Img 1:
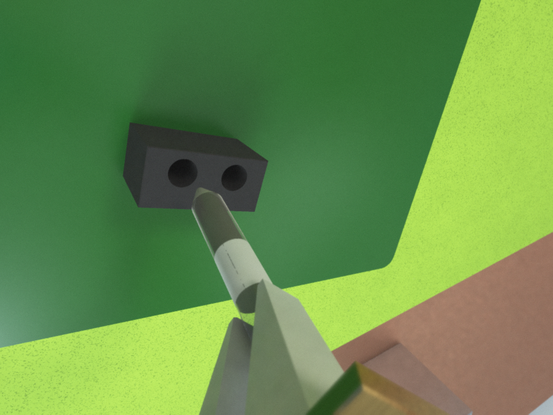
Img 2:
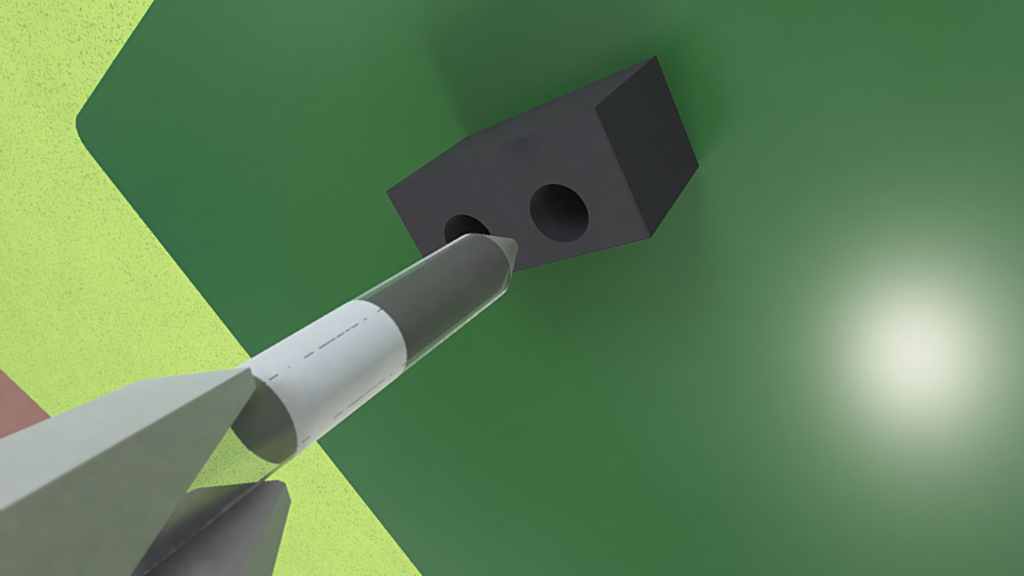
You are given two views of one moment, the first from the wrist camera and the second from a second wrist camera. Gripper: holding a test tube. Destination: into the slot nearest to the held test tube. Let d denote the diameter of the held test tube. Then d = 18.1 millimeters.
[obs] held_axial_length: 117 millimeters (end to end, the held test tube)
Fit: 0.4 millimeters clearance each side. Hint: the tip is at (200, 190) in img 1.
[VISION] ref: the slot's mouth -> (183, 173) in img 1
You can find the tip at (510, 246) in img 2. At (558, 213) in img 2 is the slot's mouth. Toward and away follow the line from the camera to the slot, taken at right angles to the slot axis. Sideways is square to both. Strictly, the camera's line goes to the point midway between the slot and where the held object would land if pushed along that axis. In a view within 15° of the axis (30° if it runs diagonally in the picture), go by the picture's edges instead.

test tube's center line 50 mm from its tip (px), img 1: (227, 243)
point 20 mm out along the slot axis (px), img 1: (193, 185)
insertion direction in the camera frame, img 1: [-0.48, -0.44, 0.76]
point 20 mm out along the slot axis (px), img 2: (528, 245)
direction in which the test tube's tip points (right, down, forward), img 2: [0.49, -0.38, 0.79]
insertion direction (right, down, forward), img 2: [0.46, -0.51, 0.73]
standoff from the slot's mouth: 22 mm
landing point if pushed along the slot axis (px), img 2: (545, 211)
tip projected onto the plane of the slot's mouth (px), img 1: (188, 176)
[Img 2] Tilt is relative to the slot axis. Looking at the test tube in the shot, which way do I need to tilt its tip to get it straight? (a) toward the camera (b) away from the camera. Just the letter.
a
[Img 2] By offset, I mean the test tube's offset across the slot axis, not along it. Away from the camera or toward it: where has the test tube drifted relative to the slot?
Away from it
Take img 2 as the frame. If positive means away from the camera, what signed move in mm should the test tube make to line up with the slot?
-3 mm
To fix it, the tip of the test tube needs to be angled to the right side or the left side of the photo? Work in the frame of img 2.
It needs to be angled to the left side.
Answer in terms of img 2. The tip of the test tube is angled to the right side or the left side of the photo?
It is angled to the right side.
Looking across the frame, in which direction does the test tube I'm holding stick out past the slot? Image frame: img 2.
To the left.
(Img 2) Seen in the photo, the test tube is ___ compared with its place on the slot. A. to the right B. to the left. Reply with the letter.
B
